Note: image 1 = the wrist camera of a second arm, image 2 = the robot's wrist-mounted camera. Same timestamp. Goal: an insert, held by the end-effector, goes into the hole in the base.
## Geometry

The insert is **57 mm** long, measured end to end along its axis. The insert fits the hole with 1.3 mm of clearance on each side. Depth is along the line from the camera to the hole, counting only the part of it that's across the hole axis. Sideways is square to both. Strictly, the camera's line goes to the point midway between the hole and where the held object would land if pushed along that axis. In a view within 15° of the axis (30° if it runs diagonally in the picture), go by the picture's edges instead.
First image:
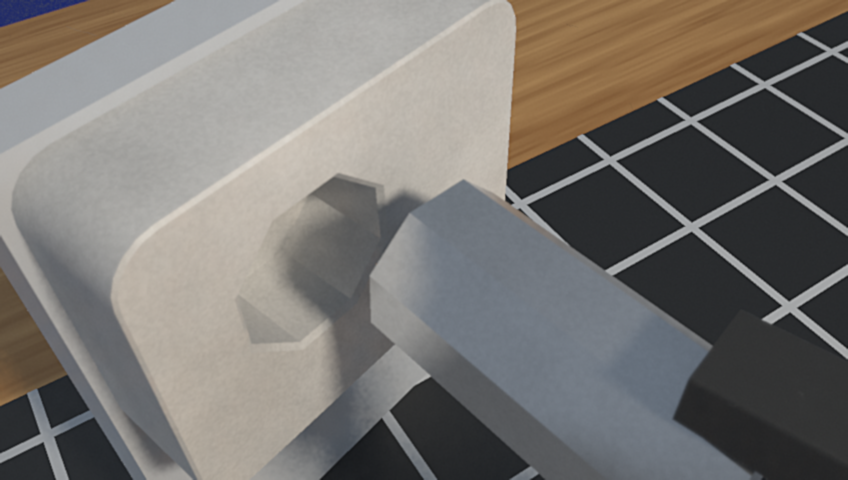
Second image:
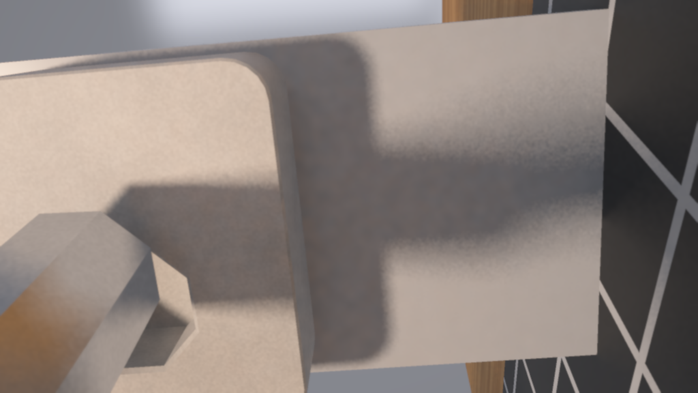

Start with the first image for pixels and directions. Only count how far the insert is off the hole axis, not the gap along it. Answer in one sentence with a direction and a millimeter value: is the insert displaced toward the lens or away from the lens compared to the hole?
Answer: It is displaced 7 mm away from the lens.
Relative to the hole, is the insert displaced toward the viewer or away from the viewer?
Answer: Away from the viewer
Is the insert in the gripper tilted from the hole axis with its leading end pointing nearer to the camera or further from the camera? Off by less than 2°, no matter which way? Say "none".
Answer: none
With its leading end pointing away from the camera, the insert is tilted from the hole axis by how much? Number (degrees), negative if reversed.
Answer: 1
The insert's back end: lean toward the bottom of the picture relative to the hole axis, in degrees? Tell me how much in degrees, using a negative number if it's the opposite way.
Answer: 6
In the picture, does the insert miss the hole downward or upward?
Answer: It misses upward in the picture.
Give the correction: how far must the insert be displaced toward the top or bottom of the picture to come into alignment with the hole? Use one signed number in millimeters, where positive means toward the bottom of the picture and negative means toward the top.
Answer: +12 mm
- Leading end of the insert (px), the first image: [433, 256]
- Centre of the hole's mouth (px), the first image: [319, 266]
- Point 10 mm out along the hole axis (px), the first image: [363, 297]
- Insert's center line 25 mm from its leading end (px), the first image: [550, 348]
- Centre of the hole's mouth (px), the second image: [123, 310]
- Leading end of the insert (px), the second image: [84, 277]
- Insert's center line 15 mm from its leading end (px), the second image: [49, 320]
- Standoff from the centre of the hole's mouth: 13 mm
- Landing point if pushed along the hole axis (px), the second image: [111, 252]
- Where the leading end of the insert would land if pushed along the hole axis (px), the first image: [377, 221]
